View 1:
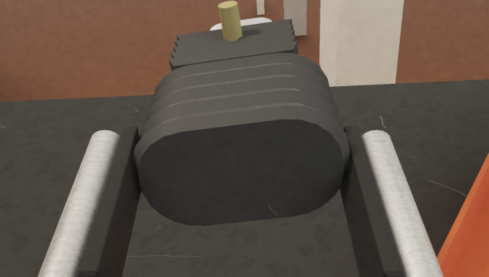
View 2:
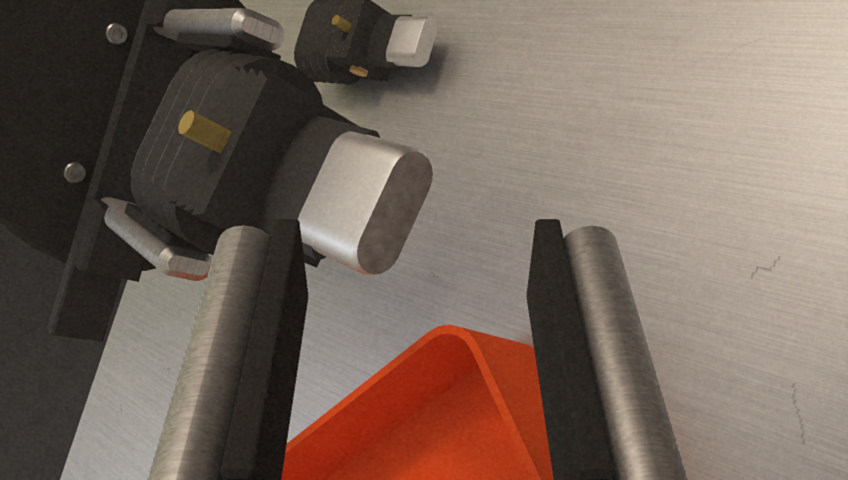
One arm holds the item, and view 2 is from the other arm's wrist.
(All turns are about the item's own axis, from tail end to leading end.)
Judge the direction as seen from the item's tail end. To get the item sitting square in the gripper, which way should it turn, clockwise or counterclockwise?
Clockwise
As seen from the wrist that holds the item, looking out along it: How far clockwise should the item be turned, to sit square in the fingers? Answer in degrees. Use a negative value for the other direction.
9
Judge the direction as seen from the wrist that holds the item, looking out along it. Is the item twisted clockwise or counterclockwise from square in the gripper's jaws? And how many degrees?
Counterclockwise, 9°
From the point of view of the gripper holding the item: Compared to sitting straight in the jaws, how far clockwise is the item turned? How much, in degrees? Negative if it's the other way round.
-9
